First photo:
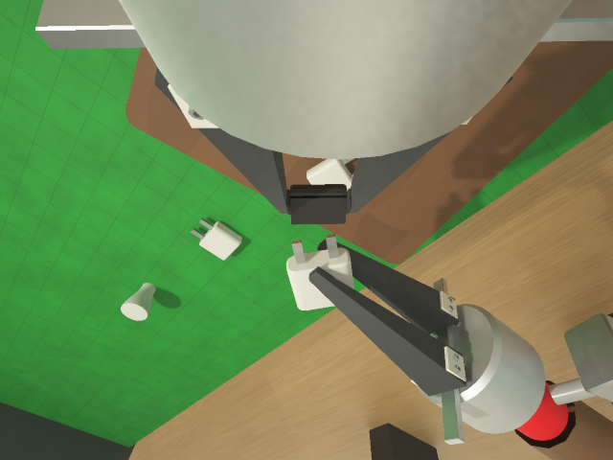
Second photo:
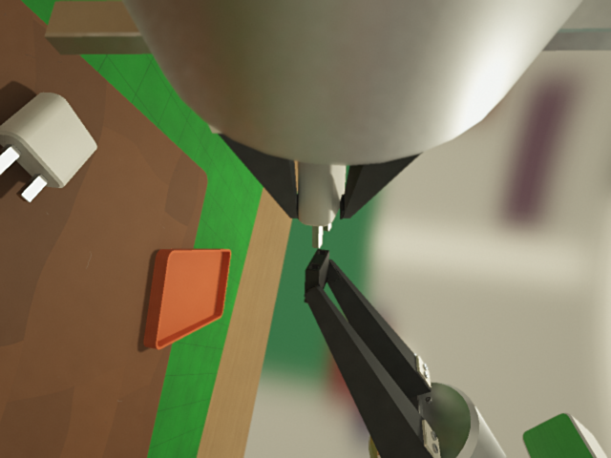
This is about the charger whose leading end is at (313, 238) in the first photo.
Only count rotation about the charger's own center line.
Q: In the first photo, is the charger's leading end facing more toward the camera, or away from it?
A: toward

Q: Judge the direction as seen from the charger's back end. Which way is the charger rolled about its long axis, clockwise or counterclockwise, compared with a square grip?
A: clockwise

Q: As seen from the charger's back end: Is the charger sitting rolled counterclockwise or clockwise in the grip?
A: clockwise
